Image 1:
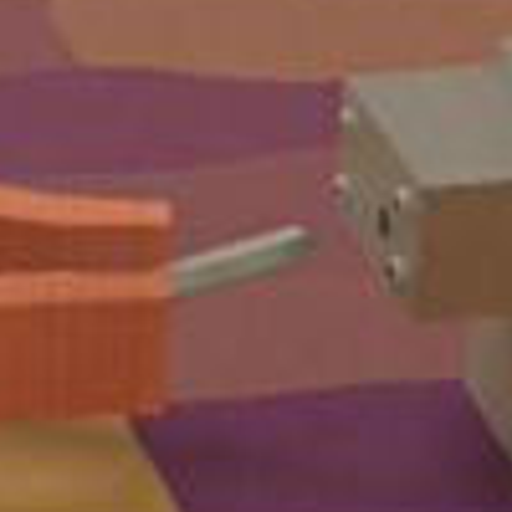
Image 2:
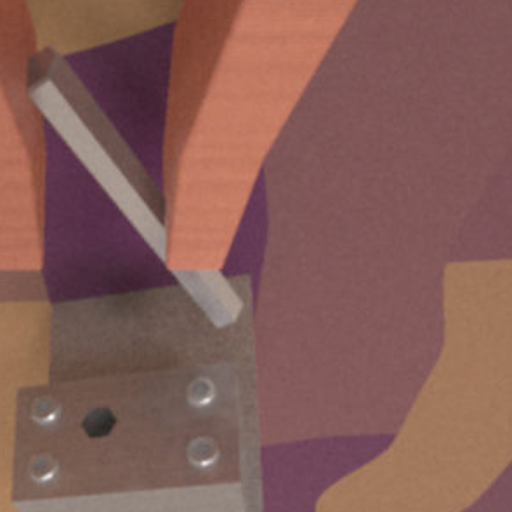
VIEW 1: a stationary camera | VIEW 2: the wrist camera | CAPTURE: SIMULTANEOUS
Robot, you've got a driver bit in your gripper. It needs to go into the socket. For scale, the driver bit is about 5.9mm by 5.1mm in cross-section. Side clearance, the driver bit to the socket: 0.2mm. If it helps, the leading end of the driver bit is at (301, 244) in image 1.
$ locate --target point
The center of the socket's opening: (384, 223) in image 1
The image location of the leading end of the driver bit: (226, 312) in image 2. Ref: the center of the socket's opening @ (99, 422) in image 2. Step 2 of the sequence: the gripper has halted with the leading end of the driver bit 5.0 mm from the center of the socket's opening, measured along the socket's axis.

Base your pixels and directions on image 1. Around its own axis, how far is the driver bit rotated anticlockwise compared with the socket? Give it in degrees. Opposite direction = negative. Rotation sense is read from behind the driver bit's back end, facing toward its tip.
1

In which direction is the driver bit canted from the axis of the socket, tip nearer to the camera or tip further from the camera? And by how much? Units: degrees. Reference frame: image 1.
18° further

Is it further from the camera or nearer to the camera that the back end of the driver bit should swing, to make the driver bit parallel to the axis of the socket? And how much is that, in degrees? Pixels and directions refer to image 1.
18° further

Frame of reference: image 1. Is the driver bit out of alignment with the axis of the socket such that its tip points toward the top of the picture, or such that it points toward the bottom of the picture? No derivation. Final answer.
Up

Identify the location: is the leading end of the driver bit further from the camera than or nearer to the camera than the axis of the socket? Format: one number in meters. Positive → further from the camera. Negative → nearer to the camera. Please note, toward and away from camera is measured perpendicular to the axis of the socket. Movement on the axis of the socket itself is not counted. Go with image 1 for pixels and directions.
0.026
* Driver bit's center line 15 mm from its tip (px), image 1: (218, 270)
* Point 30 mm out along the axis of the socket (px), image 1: (176, 243)
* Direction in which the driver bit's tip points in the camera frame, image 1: [0.91, -0.27, 0.30]
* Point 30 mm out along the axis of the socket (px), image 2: (42, 305)
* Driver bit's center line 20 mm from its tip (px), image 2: (164, 231)
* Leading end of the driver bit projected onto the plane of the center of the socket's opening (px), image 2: (229, 331)
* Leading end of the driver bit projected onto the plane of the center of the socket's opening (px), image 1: (334, 241)

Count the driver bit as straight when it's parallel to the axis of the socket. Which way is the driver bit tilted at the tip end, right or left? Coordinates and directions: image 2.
Right

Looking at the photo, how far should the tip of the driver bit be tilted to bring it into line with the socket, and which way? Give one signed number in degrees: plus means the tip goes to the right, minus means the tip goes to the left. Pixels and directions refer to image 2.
-19°

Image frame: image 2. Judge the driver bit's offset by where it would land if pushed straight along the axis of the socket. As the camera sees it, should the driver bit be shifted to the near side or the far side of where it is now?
the near side

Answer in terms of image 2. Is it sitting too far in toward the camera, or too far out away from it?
Too far out away from it
